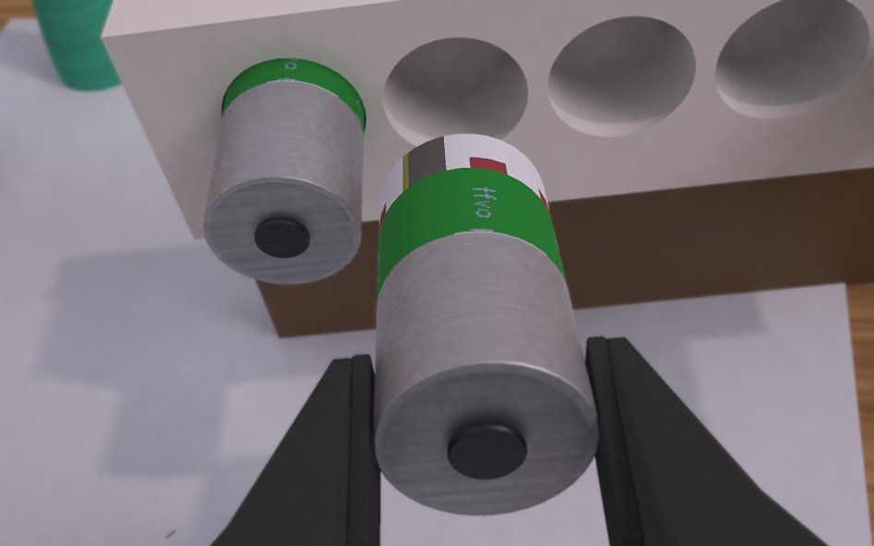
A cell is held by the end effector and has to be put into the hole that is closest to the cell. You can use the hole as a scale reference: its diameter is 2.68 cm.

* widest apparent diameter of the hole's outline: 145 px
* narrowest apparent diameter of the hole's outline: 115 px
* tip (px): x=462, y=205
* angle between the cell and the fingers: 11.3°
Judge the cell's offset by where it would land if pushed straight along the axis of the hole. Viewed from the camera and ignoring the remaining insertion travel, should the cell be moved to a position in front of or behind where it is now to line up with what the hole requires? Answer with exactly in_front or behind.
behind
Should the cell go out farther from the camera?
Yes
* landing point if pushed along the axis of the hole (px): x=452, y=76
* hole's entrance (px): x=455, y=99
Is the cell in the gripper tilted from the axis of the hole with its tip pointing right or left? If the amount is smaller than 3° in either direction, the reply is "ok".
ok
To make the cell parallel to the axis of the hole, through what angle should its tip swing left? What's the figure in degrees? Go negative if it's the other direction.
-0.8
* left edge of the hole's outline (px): x=383, y=105
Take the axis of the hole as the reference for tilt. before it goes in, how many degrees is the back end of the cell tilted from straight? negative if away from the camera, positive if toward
+11.5°
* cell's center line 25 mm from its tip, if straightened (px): x=471, y=332
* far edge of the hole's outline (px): x=459, y=153
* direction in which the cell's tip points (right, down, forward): [-0.03, -0.61, 0.79]
